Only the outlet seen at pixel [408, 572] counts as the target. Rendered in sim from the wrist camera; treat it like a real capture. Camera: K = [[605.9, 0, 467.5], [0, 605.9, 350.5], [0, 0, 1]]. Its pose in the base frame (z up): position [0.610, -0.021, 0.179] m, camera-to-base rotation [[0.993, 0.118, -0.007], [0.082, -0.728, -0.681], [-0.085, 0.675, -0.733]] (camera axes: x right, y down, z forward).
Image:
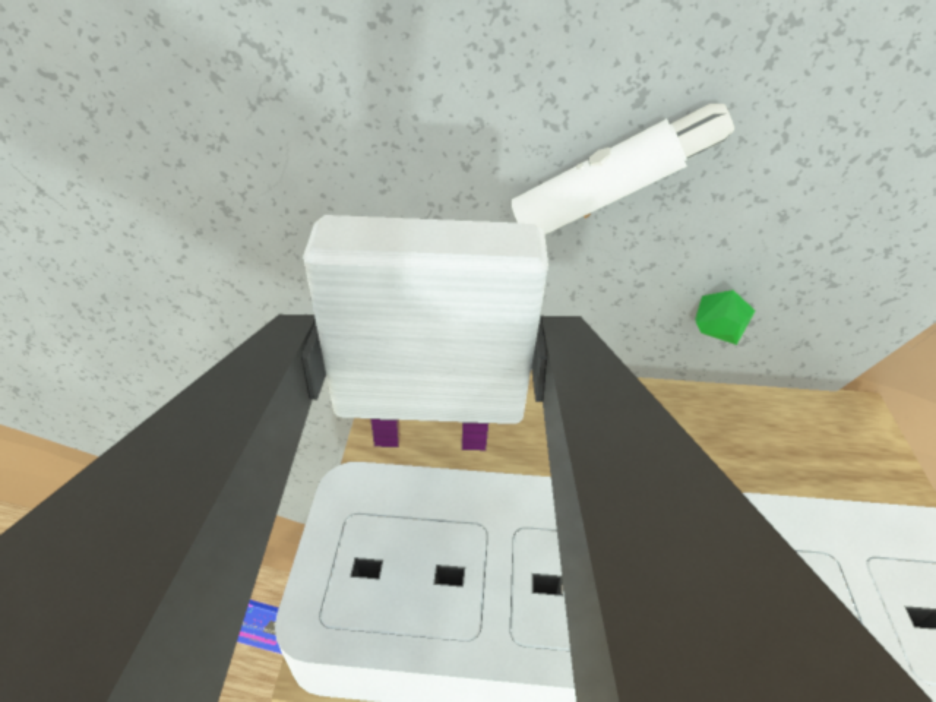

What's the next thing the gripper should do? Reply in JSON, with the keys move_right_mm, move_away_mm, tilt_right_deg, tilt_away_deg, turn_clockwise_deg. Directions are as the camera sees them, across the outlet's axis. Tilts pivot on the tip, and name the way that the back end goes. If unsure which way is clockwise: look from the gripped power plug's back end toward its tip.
{"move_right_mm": -8.1, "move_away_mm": -18.9, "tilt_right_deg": -1, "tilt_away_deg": 3, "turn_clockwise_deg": 4}
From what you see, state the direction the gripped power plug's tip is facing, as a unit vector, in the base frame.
[0.04, -1.00, -0.05]
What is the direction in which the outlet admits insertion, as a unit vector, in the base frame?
[0.07, -1.00, 0.00]
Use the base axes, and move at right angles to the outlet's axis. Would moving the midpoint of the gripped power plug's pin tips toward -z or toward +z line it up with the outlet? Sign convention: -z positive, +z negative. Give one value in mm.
-20
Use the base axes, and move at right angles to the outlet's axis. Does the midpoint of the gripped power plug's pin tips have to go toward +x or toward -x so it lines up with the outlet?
-x
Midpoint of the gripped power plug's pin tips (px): (430, 443)
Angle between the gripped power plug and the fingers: 78 degrees
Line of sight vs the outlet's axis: 28 degrees
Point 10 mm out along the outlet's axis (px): (406, 552)
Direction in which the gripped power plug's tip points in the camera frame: [-0.04, 0.69, 0.72]
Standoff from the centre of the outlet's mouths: 29 mm
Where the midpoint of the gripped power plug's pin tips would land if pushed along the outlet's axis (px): (433, 507)
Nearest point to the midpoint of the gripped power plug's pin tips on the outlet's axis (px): (401, 510)
